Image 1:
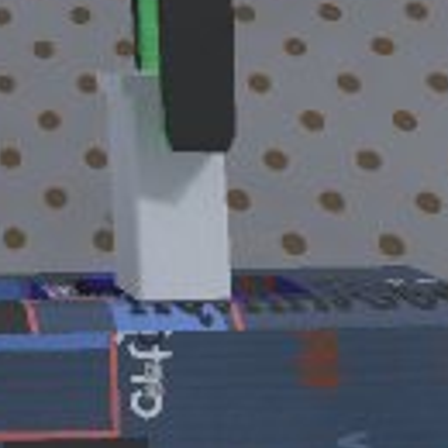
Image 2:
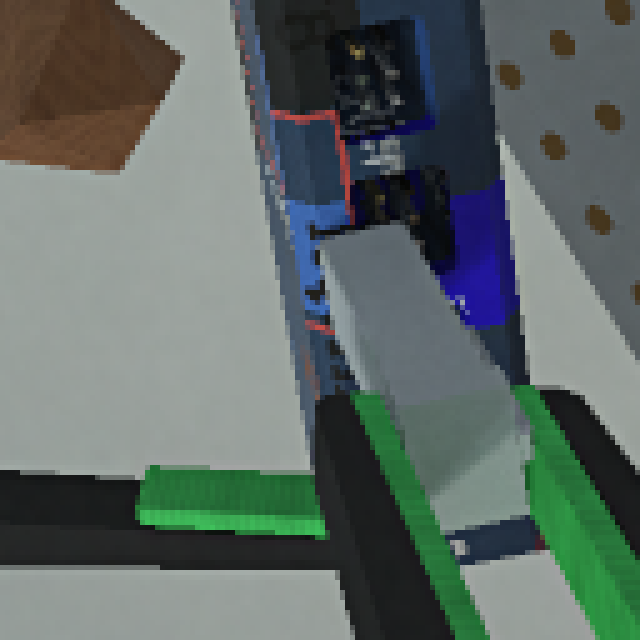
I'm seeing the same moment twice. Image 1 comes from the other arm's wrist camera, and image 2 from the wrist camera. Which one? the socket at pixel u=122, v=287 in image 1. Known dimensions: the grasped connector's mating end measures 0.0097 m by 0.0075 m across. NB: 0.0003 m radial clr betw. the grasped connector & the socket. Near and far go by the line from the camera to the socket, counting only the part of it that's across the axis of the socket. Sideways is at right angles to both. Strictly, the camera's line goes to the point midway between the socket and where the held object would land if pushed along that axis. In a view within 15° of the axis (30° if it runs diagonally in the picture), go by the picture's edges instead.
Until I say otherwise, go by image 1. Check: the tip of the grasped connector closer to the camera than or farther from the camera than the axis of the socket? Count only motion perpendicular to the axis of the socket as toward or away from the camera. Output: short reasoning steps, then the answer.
Image 1: leading end at (172, 293), socket at (122, 287)
Image 2: leading end at (368, 278), socket at (404, 227)
Let g be the gap along the axis, d the offset away from image 1's camera, and s the offset to the right in image 1
s ≈ 5.0 mm
In image 1 it looks -0.3 mm out along the axis: 0.97 g + 0.23 d = -0.3
In image 2 it looks -4.7 mm across the axis (right is positive): 0.8 d - 0.6 s = -4.7
Solving: g = 0.2 mm, d = -2.1 mm
Answer: Closer
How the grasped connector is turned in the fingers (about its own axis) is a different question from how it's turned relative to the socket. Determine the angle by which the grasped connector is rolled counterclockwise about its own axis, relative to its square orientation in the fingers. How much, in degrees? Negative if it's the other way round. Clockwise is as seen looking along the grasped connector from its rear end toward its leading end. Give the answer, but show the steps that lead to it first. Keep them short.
Across its leading end, its midline runs from (126, 294) to (218, 292)
Square in the fingers, that would run from (123, 292) to (221, 295)
So it's rolled about 12° counterclockwise
Answer: 12
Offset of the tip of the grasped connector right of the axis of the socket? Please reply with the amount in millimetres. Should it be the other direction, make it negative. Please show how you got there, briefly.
Leading end at (172, 293), socket at (122, 287)
Gap along the axis ≈ 0.2 mm
Pushed straight in, it lands at (172, 295)
Its miss has a component of 49.6 px right
Scale that way ≈ 9.99 px/mm
Offset = 49.6 / 9.99 = 5.0 mm
Answer: 5.0
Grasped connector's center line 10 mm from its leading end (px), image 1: (167, 196)
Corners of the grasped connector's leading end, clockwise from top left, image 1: (113, 286), (203, 284), (234, 301), (139, 303)
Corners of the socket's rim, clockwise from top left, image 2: (347, 182), (444, 162), (459, 270), (364, 290)
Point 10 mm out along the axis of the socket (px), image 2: (443, 296)
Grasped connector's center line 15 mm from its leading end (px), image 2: (428, 391)
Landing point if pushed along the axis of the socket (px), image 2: (368, 276)
